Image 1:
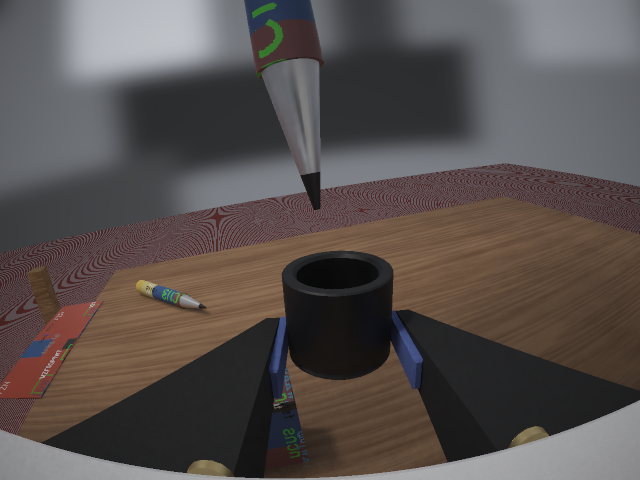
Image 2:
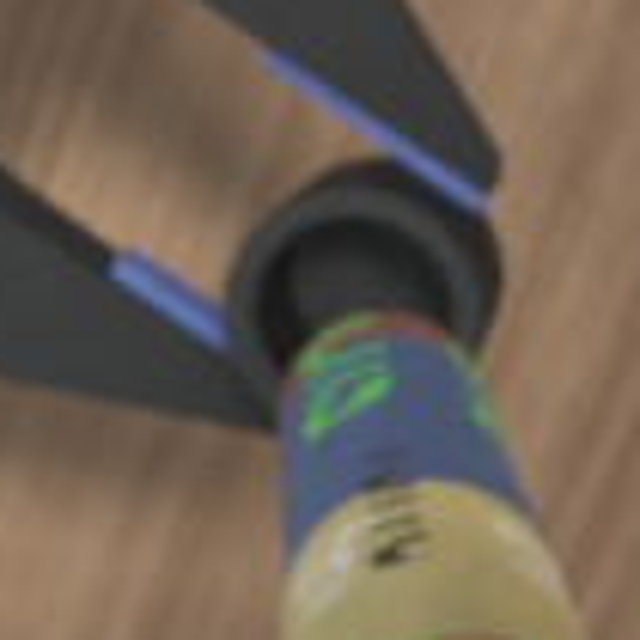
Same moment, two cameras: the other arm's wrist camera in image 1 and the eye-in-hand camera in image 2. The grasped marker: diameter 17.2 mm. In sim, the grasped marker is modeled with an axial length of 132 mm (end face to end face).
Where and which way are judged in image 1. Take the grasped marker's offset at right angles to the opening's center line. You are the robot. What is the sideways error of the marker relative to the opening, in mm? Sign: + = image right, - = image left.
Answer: -4.4 mm
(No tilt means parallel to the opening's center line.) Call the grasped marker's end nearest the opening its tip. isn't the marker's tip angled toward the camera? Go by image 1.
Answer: yes
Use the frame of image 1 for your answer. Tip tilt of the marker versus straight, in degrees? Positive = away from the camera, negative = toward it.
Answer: -8°
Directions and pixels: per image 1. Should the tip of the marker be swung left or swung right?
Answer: It should be swung left.
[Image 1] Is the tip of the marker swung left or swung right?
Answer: It's swung right.
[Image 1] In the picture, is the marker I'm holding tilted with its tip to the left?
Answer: No
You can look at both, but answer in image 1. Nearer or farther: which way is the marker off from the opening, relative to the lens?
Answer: Farther
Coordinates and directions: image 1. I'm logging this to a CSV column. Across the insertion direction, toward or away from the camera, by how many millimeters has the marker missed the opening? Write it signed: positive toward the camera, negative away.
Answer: -1.8
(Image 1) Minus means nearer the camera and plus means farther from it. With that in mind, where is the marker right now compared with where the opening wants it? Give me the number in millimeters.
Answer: +1.8 mm
